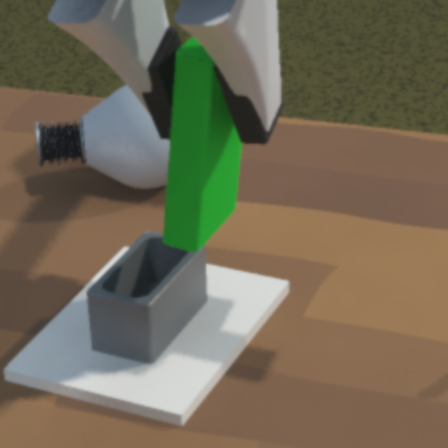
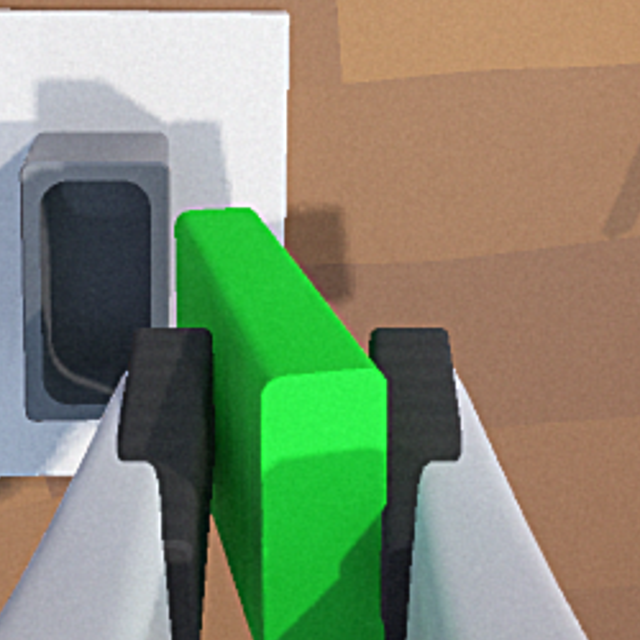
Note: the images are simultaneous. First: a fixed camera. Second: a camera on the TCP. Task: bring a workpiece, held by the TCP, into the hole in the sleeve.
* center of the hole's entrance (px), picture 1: (147, 266)
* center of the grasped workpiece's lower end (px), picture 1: (199, 225)
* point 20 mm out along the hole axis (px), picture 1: (143, 208)
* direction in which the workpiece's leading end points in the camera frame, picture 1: [-0.05, 0.82, 0.58]
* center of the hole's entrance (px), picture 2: (96, 294)
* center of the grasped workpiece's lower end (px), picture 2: (218, 315)
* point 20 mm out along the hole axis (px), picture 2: (88, 345)
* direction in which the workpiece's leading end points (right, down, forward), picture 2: [-0.22, -0.17, 0.96]
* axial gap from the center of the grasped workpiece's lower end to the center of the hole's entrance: 17 mm
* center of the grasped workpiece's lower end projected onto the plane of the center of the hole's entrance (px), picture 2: (213, 276)
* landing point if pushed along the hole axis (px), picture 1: (201, 273)

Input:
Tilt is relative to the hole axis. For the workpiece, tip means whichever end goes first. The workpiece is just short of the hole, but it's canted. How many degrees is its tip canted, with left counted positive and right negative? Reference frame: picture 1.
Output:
+6°

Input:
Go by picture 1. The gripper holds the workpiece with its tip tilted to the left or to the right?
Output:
The tip is tilted to the left.

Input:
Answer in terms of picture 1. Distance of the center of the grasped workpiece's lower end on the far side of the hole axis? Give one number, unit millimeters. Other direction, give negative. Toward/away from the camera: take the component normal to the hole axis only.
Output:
-6

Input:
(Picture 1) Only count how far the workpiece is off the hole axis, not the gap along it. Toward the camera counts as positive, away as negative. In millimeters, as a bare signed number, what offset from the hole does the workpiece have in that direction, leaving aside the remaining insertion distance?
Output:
6

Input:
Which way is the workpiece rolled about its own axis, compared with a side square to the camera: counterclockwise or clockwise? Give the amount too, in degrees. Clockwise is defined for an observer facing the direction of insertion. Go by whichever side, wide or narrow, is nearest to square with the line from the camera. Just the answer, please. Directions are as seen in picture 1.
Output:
22 deg clockwise

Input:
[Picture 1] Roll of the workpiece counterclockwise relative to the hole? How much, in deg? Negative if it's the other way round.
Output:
+1

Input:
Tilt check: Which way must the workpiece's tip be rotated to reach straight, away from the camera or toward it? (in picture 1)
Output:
The tip must be rotated 2° toward the camera.

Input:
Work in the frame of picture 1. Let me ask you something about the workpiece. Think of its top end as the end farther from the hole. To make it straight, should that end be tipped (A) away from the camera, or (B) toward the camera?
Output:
A

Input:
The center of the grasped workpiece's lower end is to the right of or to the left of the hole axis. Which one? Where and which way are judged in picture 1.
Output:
right

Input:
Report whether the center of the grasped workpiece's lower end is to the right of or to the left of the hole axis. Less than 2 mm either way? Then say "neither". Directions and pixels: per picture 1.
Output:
right
